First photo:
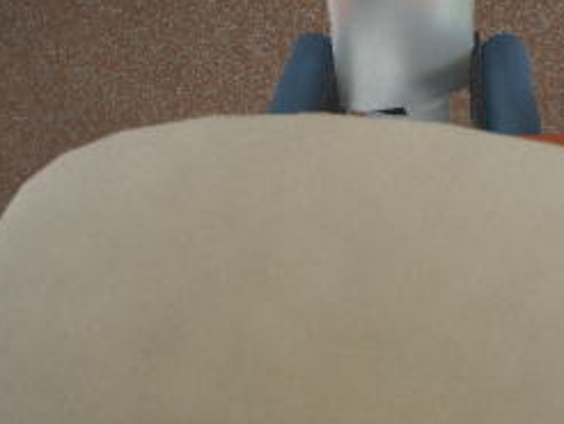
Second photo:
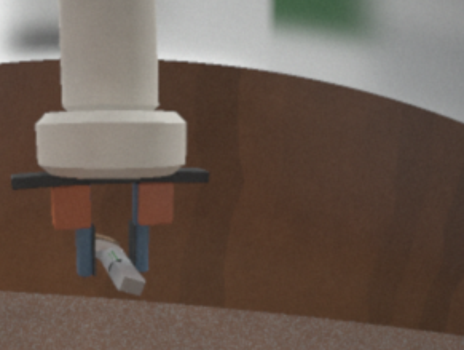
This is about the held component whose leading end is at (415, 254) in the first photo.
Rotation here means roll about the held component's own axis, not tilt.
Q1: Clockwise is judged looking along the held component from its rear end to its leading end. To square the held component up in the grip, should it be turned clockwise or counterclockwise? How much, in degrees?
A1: clockwise, 20°
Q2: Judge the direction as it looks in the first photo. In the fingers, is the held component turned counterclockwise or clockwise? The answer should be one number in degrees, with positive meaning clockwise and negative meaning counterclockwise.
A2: -20
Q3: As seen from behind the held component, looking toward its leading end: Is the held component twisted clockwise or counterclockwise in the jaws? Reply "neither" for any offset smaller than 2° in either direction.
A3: counterclockwise
